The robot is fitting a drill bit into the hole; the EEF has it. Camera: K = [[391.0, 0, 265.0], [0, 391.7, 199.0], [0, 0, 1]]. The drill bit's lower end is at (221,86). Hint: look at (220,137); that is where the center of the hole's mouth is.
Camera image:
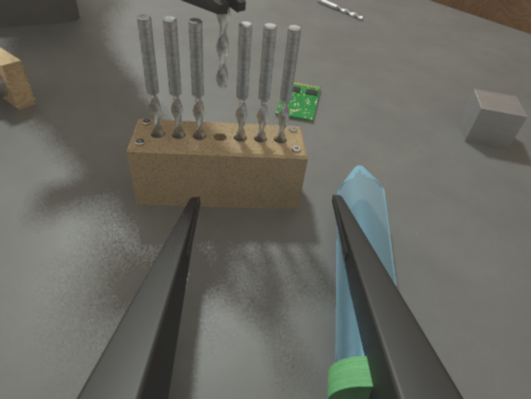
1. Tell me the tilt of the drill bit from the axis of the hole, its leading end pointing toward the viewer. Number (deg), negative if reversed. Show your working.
If it were straight, the drill bit would be seen about 63° from end-on
It's seen about 62° from end-on
Its rear end leans 63 - 62 = 1° toward the viewer, so its leading end points away from the viewer
So: -1
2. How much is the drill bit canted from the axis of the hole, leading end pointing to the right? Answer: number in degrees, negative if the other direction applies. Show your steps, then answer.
Leading end at (221,86)
30 mm back along its center line: (223,19)
If it were straight, that would be at (222,19)
The difference has a component of 0.6 px to the right
At about 2.43 px/mm, that's 0.6 / 2.43 = 0.2 mm
Its rear end leans asin(0.2 / 30) = 0° that way
So: 0
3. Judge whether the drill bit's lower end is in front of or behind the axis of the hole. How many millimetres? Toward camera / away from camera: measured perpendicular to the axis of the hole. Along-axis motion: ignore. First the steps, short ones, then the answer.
Leading end at (221,86), hole at (220,137)
Gap along the axis ≈ 26.9 mm
Pushed straight in, it lands at (221,135)
Its miss has a component of 1.6 px away from the viewer
Scale that way ≈ 1.1 px/mm
Offset = 1.6 / 1.1 = 1.5 mm
So: behind, 1.5 mm
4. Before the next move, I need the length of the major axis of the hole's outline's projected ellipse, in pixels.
14 px
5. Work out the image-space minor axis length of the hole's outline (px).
8 px
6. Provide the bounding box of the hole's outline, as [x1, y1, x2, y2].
[213, 133, 226, 140]
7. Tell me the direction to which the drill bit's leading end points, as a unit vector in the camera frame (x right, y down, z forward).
[-0.09, 0.72, 0.68]
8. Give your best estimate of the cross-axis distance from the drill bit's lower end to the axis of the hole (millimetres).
1.7 mm
